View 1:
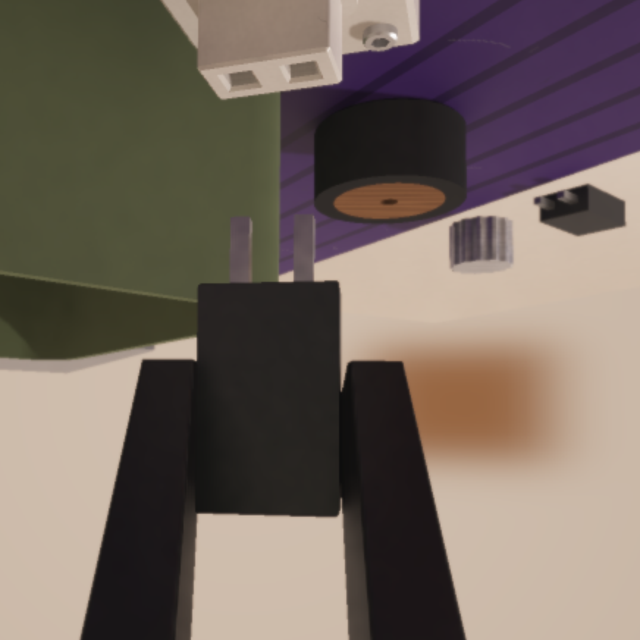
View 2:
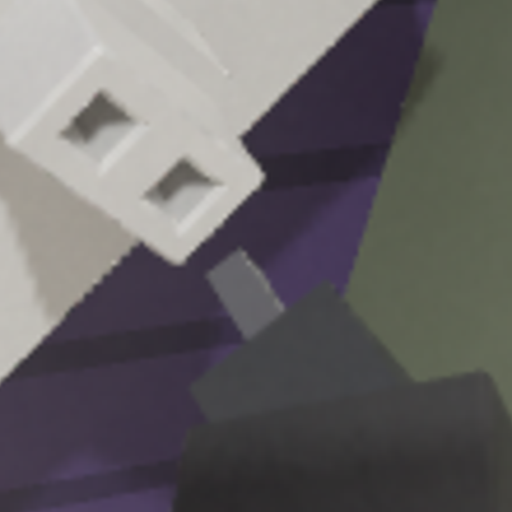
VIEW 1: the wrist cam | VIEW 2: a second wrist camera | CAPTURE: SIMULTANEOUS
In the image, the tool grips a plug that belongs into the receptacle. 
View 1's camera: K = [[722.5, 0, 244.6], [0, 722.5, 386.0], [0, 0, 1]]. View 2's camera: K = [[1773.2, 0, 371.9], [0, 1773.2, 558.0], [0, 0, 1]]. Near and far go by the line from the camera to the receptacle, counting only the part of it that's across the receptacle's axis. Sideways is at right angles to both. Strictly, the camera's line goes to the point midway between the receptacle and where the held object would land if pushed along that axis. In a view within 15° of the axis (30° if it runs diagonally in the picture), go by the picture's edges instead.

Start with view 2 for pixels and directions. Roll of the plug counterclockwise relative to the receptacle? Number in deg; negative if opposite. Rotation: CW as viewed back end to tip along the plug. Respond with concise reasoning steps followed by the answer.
Across its tip, its midline runs from (252, 323) to (284, 298)
Matched to the receptacle, that would run from (254, 325) to (283, 296)
So it's rolled about 8° clockwise
=> -8
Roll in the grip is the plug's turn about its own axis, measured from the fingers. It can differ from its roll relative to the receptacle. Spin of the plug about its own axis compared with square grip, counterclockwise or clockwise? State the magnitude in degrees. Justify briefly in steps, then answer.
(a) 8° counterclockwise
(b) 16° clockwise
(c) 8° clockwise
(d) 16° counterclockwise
Across its tip, its midline runs from (252, 323) to (284, 298)
Square in the fingers, that would run from (251, 322) to (286, 299)
So it's rolled about 8° counterclockwise
=> a
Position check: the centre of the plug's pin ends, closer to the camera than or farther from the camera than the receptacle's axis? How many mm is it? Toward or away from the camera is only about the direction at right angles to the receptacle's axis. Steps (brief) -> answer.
View 2: tip at (268, 311), receptacle at (143, 165)
View 1: tip at (272, 218), receptacle at (270, 77)
Let g be the gap along the axis, d the offset away from view 2's camera, and s the offset to the right in view 2
s ≈ 1.7 mm
In view 2 it looks 10.7 mm out along the axis: 0.63 g + 0.78 d - 0.01 s = 10.7
In view 1 it looks 16.4 mm out along the axis: 0.89 g - 0.01 d + 0.46 s = 16.4
Solving: g = 17.5 mm, d = -0.4 mm
=> Closer, 0.4 mm
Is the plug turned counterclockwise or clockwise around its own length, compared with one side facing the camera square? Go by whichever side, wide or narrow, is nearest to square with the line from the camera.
Counterclockwise
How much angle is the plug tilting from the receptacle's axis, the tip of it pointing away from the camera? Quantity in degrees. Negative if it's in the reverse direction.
0
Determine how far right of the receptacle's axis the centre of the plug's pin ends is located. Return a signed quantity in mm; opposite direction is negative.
1.7
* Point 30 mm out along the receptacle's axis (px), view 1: (268, 313)
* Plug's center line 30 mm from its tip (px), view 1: (270, 457)
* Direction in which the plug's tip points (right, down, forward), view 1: [0.01, -1.00, 0.07]
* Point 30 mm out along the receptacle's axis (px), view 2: (333, 471)
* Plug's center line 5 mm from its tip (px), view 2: (302, 364)
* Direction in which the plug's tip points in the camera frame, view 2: [-0.42, -0.68, 0.60]
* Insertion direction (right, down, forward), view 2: [-0.42, -0.68, 0.60]
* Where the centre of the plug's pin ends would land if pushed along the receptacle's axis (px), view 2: (162, 145)
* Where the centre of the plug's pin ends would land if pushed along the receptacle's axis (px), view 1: (273, 83)
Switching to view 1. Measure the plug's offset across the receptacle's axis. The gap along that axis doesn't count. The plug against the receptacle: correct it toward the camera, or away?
toward the camera
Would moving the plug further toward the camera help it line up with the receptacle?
Yes
